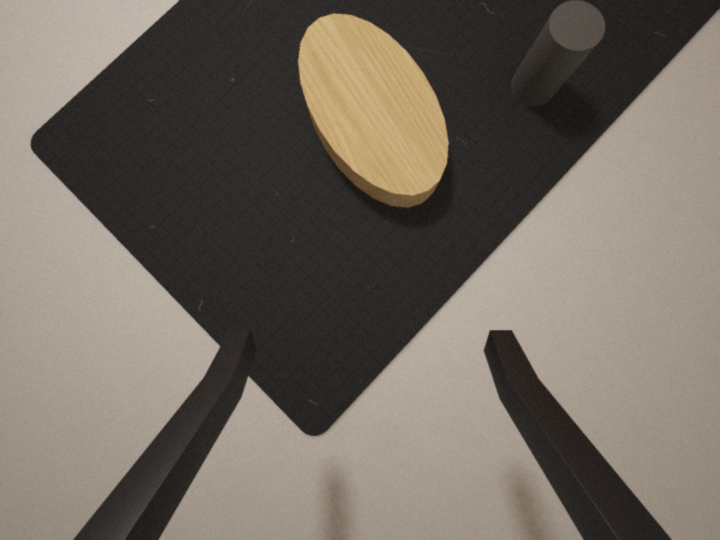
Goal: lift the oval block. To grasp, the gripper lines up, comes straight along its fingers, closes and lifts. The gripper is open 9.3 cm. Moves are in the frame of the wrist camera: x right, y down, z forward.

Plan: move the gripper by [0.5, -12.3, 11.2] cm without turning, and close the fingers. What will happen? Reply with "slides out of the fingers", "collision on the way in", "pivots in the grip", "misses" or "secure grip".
collision on the way in

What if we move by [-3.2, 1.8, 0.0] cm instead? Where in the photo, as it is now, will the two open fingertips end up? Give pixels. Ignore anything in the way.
[173, 385] and [404, 386]

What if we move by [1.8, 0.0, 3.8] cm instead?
[311, 325] and [494, 325]
